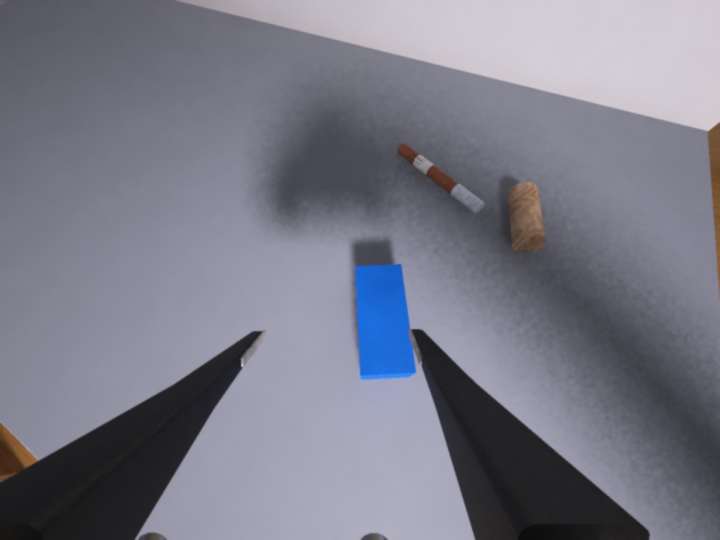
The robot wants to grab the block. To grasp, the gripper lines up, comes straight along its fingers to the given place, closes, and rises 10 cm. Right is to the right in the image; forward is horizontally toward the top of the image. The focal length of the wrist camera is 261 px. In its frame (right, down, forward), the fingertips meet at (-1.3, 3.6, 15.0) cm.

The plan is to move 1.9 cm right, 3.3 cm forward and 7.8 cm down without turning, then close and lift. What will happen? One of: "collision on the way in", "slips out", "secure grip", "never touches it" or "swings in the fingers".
secure grip
